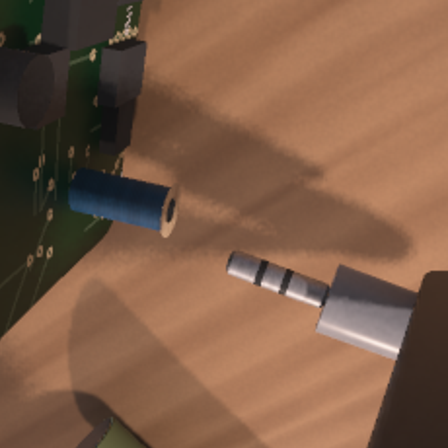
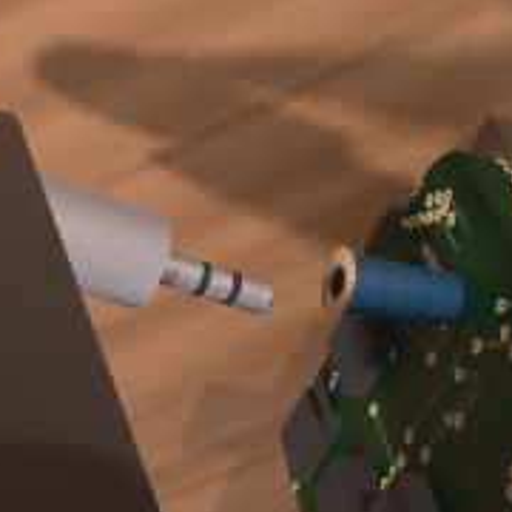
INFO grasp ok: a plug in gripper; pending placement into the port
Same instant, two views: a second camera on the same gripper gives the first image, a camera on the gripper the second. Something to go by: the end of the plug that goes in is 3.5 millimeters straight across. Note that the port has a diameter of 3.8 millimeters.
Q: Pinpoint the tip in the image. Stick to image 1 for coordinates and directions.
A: (228, 260)
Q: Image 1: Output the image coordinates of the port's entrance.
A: (170, 210)
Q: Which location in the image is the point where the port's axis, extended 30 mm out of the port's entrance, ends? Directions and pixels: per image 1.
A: (373, 256)
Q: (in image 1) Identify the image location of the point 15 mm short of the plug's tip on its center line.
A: (334, 300)
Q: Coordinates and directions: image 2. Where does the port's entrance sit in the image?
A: (337, 282)
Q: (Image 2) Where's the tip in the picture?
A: (267, 299)
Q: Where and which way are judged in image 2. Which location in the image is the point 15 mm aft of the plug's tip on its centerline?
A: (137, 258)
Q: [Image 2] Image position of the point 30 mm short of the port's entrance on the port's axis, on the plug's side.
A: (81, 239)
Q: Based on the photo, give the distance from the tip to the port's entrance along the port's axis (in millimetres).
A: 11 mm
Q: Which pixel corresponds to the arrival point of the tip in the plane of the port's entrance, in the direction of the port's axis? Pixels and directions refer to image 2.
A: (363, 313)
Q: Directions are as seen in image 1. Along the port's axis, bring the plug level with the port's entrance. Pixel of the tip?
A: (150, 241)
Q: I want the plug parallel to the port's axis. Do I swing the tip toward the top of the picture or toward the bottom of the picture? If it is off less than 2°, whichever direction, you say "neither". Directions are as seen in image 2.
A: up
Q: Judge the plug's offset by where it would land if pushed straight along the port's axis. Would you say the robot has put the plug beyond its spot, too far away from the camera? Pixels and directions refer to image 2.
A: No
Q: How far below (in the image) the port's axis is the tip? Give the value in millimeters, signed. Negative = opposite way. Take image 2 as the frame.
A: 3
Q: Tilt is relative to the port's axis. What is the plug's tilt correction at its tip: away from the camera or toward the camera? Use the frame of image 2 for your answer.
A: The tip needs 5° toward the camera.
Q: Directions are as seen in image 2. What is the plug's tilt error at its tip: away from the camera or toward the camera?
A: The tip is off by 5° away from the camera.
